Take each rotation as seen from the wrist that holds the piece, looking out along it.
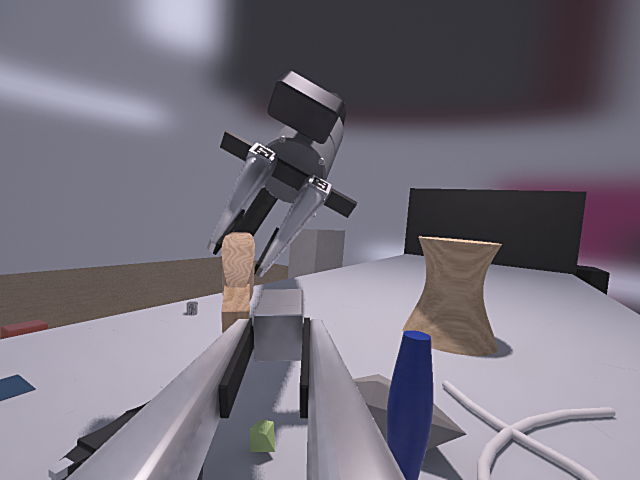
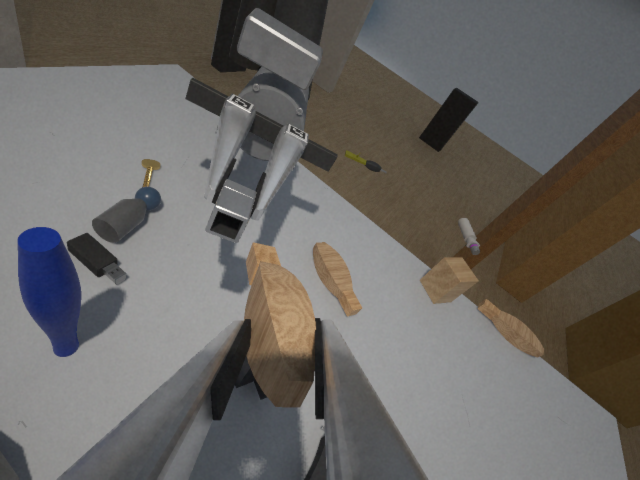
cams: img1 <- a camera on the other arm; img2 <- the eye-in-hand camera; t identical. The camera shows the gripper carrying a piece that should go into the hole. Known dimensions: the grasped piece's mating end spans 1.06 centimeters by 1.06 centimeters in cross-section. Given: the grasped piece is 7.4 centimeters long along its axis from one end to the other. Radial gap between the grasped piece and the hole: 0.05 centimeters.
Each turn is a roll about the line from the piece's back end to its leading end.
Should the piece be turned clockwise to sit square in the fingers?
no
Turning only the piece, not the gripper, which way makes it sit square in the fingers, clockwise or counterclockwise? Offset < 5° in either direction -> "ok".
counterclockwise
